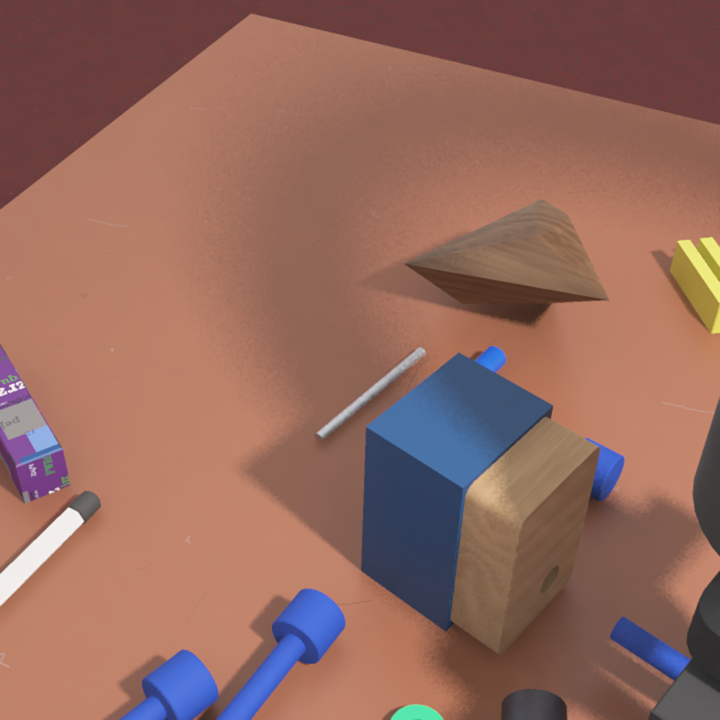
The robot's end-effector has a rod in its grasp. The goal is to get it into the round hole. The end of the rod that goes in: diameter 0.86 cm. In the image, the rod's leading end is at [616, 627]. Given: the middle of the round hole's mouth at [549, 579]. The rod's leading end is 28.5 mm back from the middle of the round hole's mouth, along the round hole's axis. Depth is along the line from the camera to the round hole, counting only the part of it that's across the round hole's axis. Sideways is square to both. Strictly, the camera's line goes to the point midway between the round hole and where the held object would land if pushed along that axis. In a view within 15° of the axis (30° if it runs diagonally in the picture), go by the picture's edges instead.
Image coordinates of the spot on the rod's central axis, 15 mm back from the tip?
[656, 653]
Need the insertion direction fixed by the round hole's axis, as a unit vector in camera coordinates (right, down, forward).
[-0.75, -0.45, 0.49]
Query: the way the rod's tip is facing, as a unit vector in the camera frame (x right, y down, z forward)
[-0.75, -0.45, 0.49]
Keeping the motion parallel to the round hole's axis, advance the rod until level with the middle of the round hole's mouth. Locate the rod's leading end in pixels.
[545, 580]
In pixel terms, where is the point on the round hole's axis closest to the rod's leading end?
[620, 625]
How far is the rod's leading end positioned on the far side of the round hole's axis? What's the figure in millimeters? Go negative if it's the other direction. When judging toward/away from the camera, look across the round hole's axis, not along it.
-3.4
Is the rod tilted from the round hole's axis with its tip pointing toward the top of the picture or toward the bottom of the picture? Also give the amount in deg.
0°
